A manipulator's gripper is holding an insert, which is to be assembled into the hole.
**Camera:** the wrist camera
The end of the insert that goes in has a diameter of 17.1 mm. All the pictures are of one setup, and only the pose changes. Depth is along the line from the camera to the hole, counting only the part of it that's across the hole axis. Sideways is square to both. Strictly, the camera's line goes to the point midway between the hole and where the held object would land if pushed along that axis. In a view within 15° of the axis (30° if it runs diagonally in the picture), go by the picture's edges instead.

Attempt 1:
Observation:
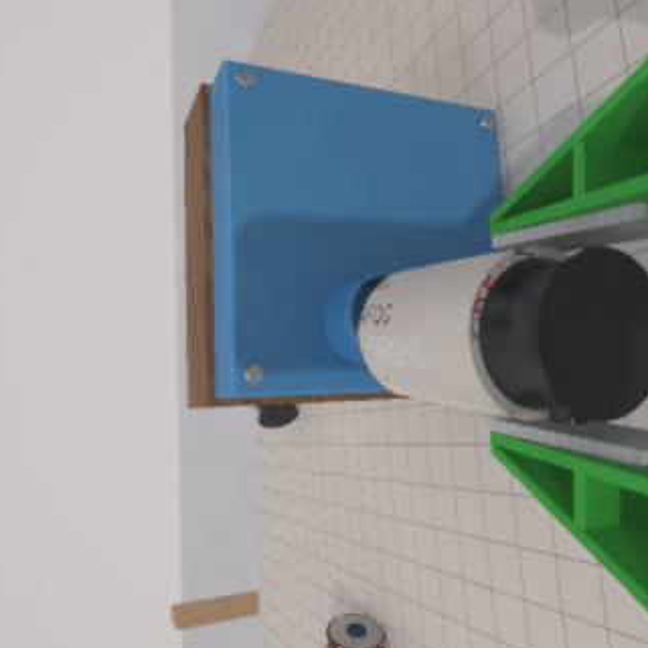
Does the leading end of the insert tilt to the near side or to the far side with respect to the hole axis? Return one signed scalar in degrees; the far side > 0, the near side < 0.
3
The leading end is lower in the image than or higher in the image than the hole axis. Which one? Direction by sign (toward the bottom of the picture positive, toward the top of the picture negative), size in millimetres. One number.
4
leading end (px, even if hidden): (387, 332)

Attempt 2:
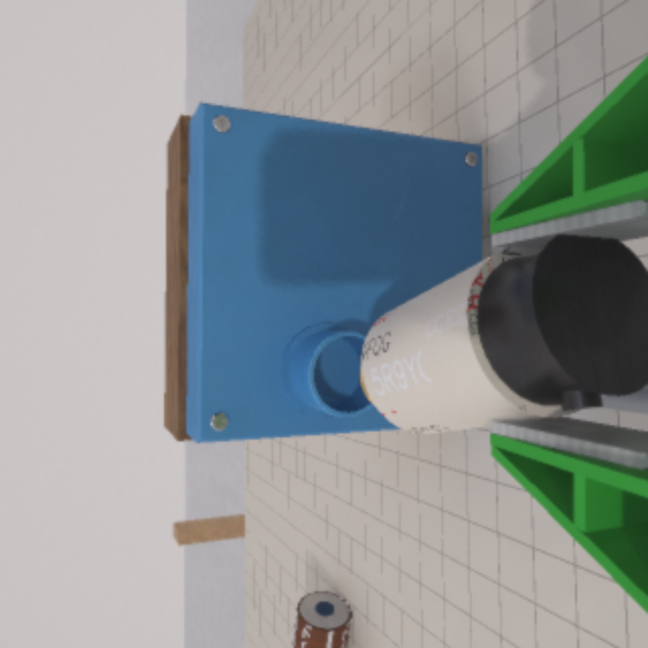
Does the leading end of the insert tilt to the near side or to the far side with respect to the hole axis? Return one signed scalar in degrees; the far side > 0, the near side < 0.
2
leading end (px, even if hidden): (390, 377)

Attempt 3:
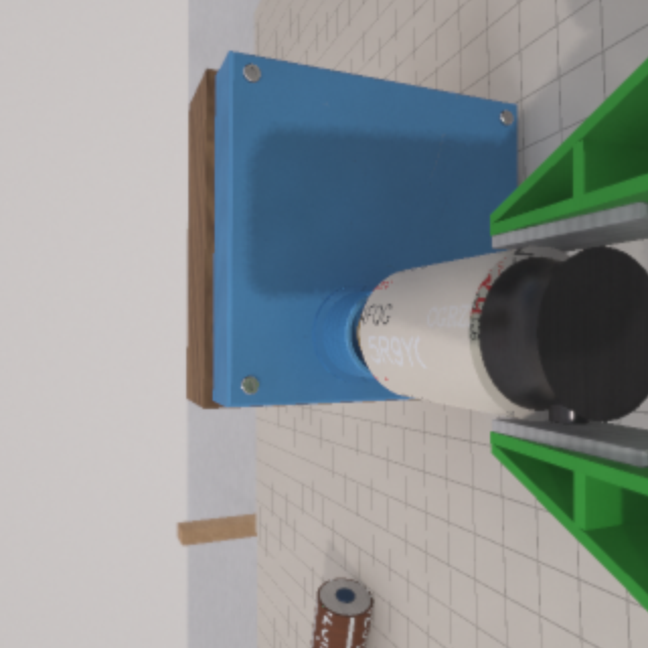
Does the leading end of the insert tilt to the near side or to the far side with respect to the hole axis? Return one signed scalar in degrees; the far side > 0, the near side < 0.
0
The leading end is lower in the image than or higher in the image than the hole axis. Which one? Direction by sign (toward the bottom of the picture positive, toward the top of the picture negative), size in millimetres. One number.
0
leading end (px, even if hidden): (387, 332)

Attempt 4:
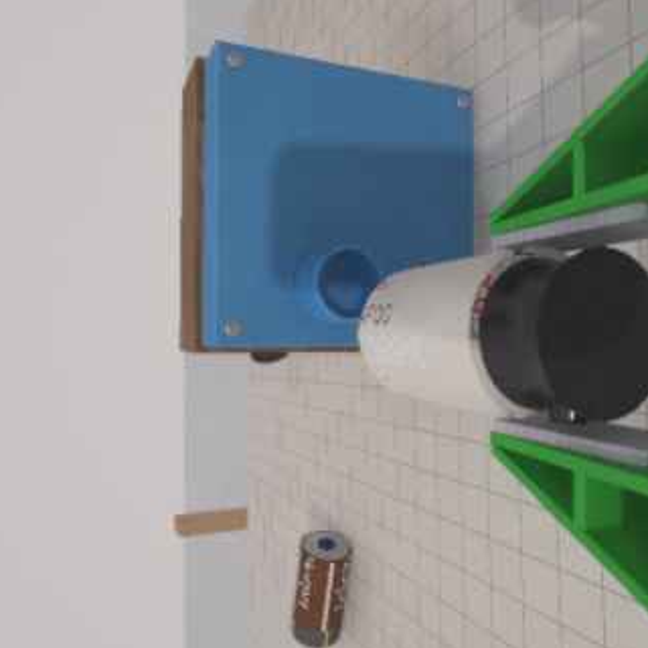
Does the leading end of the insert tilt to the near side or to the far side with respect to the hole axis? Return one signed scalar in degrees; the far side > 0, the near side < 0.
0
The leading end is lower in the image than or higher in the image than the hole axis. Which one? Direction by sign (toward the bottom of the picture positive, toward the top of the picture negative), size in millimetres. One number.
14
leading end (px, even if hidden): (387, 332)

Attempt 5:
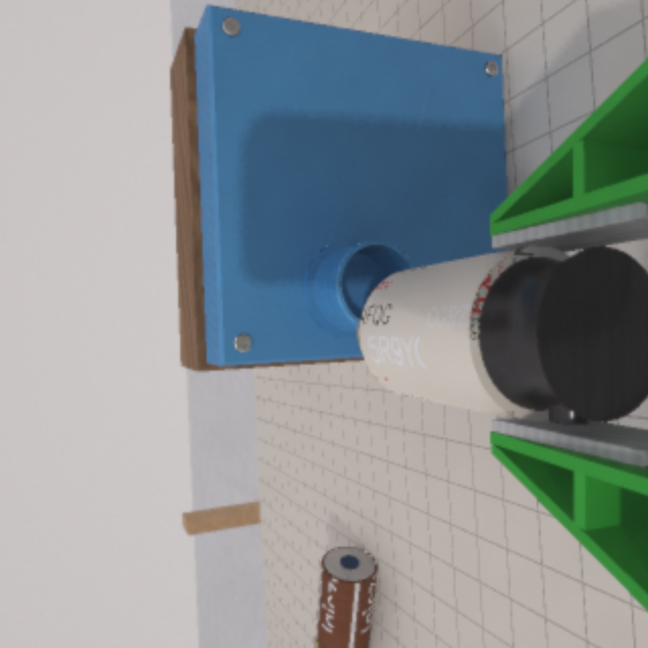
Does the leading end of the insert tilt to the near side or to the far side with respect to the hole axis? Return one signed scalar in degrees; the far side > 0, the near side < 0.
0
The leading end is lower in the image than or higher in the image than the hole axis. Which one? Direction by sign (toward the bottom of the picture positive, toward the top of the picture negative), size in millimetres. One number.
12
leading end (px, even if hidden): (387, 332)

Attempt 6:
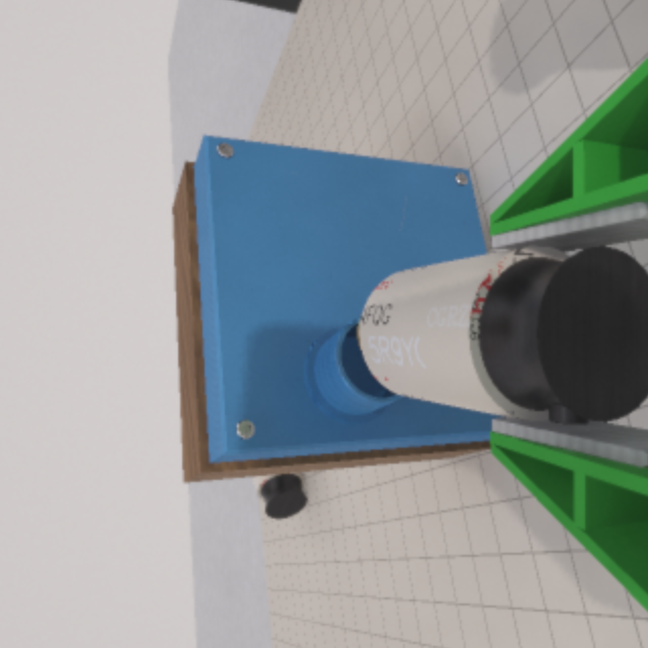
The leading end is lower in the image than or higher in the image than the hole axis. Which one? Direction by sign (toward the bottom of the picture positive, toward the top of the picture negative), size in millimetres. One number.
-4
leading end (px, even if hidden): (387, 332)

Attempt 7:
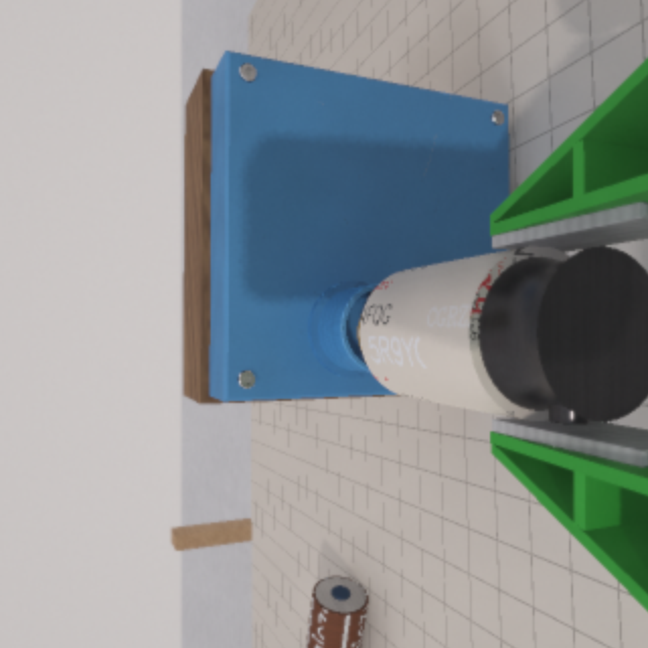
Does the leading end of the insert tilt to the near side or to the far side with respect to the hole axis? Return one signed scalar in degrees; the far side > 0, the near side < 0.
0
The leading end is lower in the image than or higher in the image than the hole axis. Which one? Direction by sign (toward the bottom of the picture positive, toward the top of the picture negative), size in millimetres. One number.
1
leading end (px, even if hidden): (387, 332)

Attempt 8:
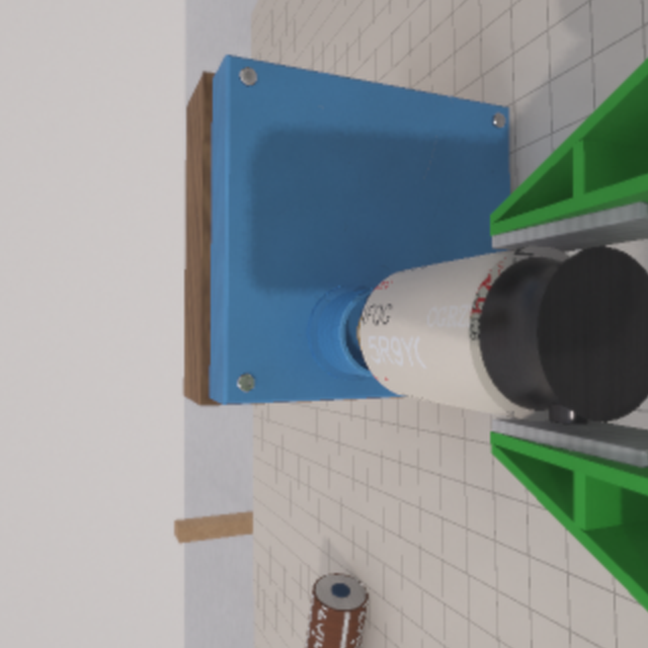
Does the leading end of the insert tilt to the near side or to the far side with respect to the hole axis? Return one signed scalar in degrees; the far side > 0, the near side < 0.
0
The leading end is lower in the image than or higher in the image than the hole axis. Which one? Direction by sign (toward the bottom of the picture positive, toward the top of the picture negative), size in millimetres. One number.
0
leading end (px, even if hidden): (387, 332)
